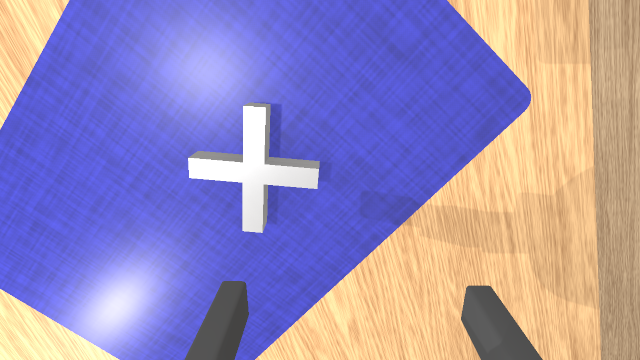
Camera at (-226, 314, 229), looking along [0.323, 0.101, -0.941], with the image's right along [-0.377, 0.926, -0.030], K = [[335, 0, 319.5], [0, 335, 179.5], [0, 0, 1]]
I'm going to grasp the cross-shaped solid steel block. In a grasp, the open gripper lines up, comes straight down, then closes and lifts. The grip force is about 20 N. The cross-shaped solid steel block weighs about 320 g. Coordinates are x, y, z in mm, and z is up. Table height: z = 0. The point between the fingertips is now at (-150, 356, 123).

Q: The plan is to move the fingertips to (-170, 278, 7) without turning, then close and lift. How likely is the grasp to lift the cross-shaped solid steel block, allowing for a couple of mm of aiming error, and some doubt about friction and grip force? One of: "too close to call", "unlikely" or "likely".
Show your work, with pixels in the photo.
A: Open fingertips: (187, 121) and (309, 122)
Their height above the table: 7 mm
Way in: clear.
The fingers overlap it by 11 mm from their tips.
Width at the pads: 14 mm
Once gripped, the pads press on it head-on.
Weight: about 320 g
Center of mass: (256, 169), 32 mm horizontally from the middle of where it's gripped
The pads can hold that.
Answer: likely
